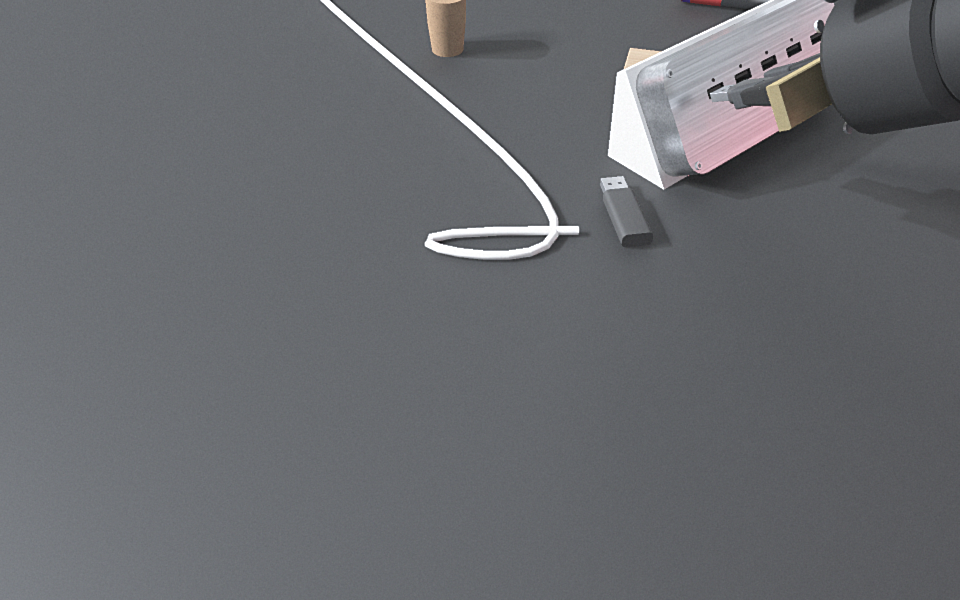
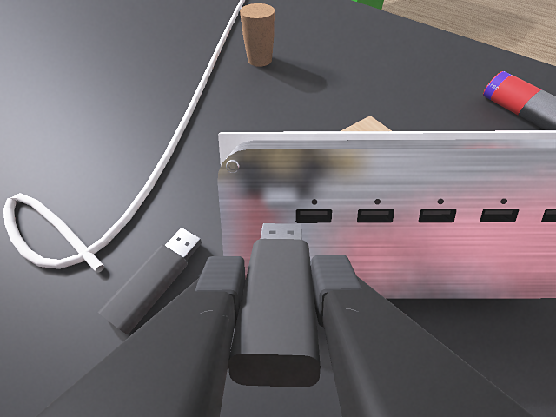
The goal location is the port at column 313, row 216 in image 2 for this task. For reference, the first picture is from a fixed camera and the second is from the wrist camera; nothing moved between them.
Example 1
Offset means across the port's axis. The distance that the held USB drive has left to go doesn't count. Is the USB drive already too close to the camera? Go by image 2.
Yes
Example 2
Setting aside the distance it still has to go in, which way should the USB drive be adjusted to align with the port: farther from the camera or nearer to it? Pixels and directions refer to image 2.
Farther
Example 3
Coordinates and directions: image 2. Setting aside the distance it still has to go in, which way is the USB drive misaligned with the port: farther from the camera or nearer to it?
Nearer
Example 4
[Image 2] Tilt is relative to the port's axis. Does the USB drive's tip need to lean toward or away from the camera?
It needs to lean away from the camera.
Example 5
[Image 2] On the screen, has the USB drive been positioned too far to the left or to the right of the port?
It has been positioned too far to the left.
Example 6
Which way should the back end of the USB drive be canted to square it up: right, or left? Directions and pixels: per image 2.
It should be canted right.
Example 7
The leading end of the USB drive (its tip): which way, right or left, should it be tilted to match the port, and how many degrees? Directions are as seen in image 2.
Left, 3°
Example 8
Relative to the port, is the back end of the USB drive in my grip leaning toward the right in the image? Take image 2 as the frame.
No
